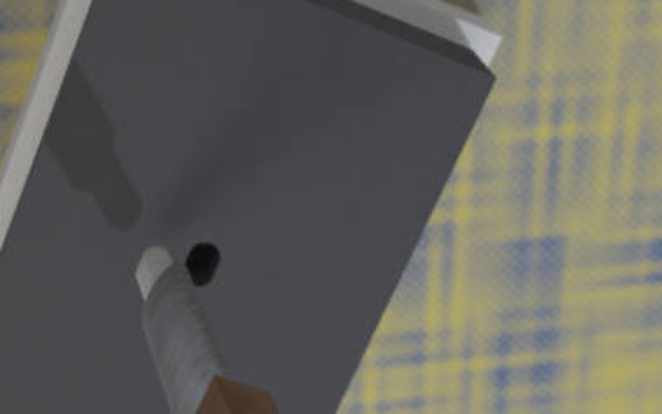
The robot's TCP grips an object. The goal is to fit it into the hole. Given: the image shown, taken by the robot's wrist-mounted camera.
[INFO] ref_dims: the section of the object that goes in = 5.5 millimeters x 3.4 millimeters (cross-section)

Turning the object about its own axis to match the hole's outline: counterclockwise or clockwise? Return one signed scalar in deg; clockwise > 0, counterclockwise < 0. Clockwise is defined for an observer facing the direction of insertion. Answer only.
-2
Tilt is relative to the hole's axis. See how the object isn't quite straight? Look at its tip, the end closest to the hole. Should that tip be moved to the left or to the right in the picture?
Right
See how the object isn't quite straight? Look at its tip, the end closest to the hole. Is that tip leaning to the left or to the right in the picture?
Left
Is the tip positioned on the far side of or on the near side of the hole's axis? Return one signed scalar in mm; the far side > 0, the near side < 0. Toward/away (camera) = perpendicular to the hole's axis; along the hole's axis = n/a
-2.2
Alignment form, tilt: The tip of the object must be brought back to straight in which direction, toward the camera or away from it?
The tip must be brought back 6° away from the camera.
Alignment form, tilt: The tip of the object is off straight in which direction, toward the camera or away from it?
The tip is off straight by 6° toward the camera.
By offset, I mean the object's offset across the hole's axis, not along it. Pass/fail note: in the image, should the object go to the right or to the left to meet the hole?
To the right
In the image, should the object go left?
No
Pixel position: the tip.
[152, 264]
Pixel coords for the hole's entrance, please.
[201, 264]
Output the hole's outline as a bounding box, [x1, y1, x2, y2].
[182, 242, 220, 286]
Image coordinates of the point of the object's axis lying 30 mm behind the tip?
[195, 381]
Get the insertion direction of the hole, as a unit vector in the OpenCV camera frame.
[-0.01, -0.42, 0.91]
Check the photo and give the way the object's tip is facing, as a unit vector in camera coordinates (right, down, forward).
[-0.18, -0.50, 0.85]
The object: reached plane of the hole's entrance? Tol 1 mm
No
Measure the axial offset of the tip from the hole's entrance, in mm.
5.8 mm
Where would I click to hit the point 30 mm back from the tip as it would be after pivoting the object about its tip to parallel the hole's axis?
[150, 357]
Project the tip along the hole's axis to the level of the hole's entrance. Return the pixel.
[152, 249]
